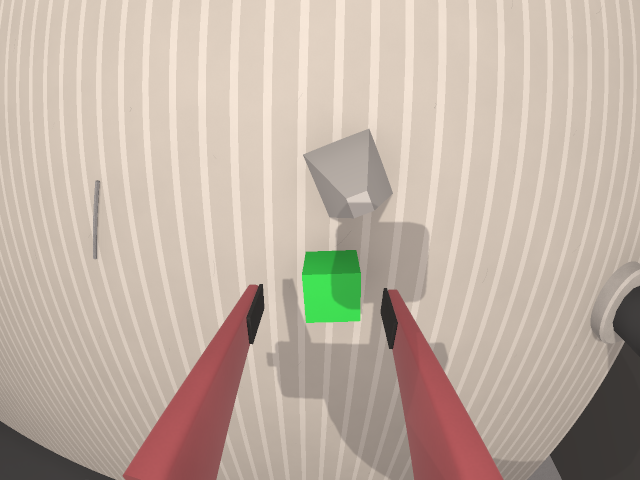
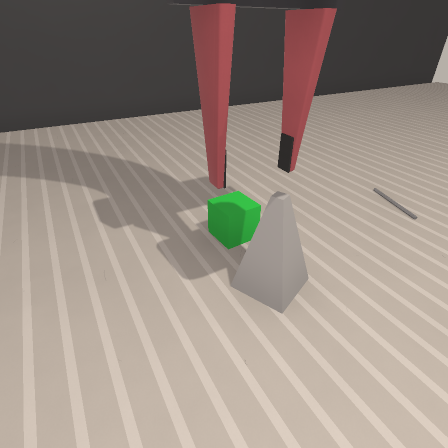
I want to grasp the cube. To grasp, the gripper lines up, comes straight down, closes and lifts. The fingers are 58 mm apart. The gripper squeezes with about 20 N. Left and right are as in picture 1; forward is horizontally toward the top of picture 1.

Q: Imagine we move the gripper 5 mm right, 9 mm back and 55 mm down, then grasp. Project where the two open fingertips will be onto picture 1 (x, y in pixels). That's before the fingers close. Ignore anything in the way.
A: (287, 264) and (375, 266)

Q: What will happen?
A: It's held firmly, and lifts cleanly.
